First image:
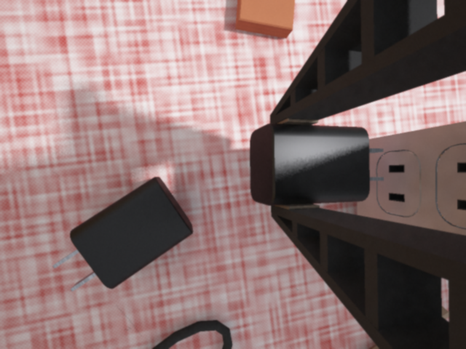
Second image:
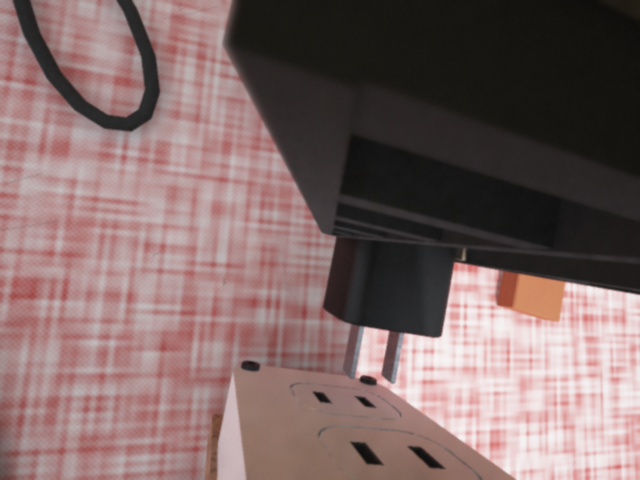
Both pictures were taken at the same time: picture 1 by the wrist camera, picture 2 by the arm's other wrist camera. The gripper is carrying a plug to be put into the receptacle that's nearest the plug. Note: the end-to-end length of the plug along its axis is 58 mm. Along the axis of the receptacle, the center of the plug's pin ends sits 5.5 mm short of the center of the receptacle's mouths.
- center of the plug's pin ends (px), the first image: (378, 164)
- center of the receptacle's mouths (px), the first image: (396, 183)
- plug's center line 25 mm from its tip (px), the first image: (330, 165)
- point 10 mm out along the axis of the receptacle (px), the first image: (376, 183)
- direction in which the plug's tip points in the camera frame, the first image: [0.97, -0.01, 0.24]
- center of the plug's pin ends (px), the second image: (368, 377)
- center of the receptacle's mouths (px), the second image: (343, 399)
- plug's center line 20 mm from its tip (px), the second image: (380, 309)
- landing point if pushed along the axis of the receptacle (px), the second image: (365, 397)
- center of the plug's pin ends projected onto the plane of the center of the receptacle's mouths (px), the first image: (388, 164)
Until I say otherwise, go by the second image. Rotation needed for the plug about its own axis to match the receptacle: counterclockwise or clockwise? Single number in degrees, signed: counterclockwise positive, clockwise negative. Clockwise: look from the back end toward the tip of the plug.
-0.6
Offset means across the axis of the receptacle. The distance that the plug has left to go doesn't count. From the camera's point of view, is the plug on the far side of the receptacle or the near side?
The far side
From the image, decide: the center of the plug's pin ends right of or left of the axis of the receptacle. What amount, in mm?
5.8 mm right
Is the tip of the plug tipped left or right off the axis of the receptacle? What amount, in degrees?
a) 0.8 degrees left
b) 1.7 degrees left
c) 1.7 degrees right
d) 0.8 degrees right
b
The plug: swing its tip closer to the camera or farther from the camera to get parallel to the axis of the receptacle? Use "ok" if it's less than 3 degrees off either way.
closer
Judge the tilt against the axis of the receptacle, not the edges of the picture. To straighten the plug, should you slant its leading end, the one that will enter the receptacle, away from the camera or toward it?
toward
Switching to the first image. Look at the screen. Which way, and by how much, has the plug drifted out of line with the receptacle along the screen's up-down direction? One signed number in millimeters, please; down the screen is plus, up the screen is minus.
-8.3 mm
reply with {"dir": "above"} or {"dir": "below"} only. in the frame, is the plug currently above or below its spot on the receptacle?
{"dir": "above"}
